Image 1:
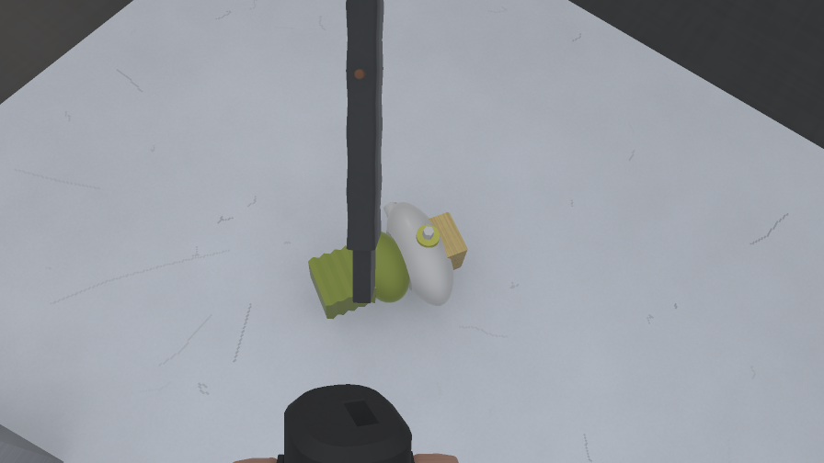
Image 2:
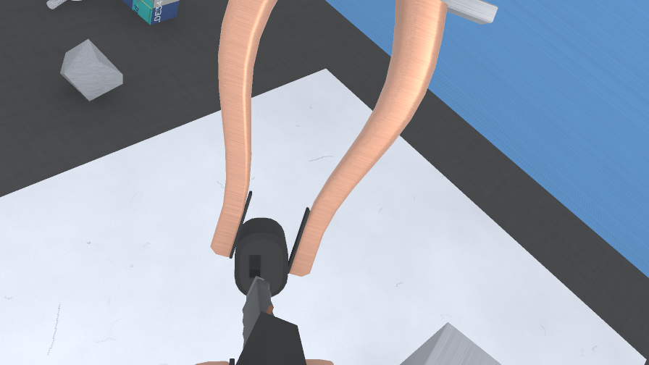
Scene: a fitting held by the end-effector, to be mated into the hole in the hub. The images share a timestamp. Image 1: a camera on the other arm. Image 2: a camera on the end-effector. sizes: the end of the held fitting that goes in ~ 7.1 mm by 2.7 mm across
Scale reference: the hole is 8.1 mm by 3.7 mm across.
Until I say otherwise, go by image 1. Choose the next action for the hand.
Roll the fitting 24° anticlockwise, as seen from its back end. Then push it straight in.
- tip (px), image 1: x=364, y=295
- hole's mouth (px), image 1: x=361, y=411
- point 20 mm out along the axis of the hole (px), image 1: x=364, y=295
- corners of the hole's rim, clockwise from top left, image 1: x=343, y=401, x=364, y=398, x=379, y=422, x=357, y=425
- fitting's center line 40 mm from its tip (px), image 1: x=365, y=27
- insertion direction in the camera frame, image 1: [-0.05, 0.97, 0.24]
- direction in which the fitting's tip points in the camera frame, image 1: [-0.02, 0.96, 0.27]
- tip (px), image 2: x=254, y=287
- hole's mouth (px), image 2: x=254, y=266
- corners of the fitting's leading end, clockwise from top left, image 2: x=255, y=275, x=263, y=278, x=254, y=298, x=246, y=295
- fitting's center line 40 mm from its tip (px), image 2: x=259, y=343
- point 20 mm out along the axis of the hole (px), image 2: x=254, y=287
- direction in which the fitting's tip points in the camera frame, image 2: [-0.15, -0.15, 0.98]
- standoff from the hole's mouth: 20.1 mm
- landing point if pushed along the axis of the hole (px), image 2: x=255, y=266
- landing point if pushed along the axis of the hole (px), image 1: x=360, y=412
